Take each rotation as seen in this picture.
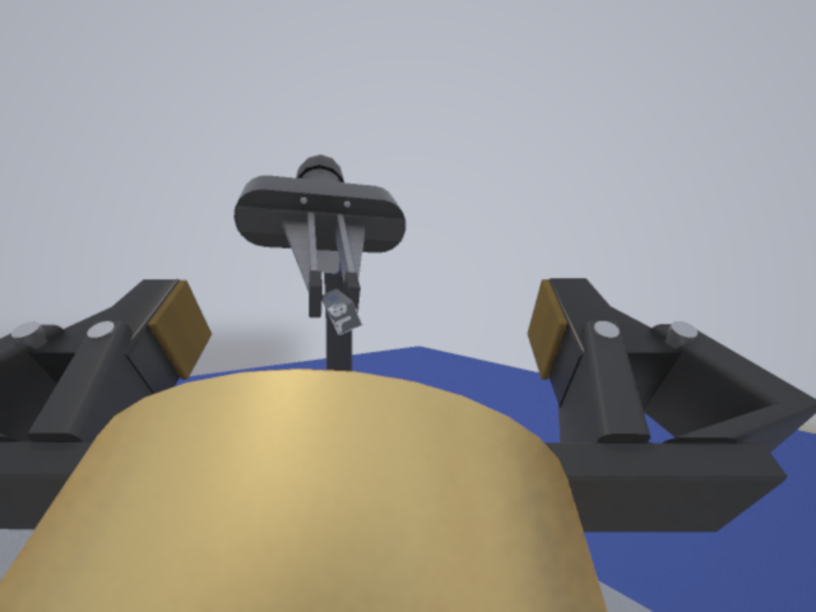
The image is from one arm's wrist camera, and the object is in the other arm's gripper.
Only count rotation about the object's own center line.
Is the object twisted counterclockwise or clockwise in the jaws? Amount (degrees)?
Counterclockwise, 24 deg

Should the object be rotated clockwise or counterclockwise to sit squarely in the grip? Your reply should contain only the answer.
Clockwise

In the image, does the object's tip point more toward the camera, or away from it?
Toward
